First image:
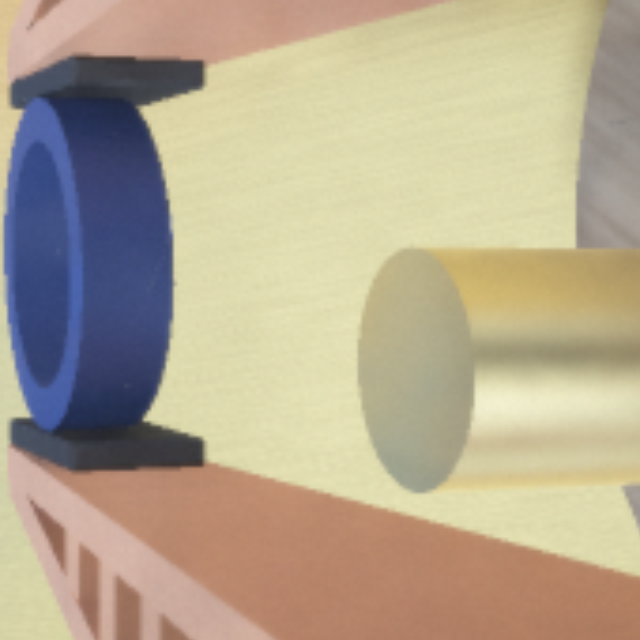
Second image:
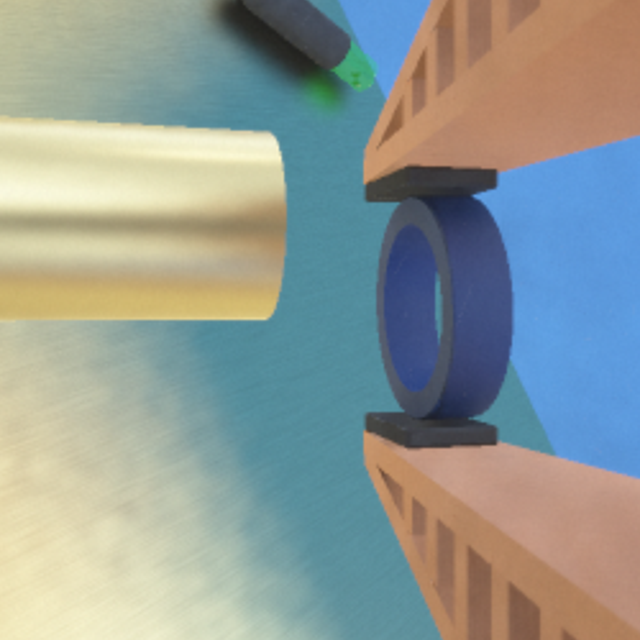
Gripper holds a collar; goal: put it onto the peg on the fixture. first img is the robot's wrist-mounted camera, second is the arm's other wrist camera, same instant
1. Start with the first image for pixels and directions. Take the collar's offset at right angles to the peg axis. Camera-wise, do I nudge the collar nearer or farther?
nearer

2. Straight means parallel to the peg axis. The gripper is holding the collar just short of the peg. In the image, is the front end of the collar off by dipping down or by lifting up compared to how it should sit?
up

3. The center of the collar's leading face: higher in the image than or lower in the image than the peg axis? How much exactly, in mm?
9.8 mm higher
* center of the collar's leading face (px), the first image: [122, 262]
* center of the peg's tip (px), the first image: [411, 369]
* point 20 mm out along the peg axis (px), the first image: [192, 373]
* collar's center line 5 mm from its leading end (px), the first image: [69, 263]
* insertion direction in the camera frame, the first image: [0.97, 0.00, 0.24]
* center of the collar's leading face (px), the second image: [410, 308]
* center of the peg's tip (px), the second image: [265, 226]
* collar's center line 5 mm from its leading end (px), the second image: [445, 307]
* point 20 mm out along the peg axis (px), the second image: [429, 230]
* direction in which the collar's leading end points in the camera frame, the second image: [-0.94, 0.03, -0.33]
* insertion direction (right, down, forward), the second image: [-0.95, 0.00, -0.33]
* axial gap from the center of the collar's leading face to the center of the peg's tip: 22.2 mm
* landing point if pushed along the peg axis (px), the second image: [244, 308]
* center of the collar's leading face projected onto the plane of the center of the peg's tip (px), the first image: [347, 262]

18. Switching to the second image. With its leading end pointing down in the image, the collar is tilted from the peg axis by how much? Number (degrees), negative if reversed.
+2

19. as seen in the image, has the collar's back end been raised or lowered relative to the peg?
it's been raised.
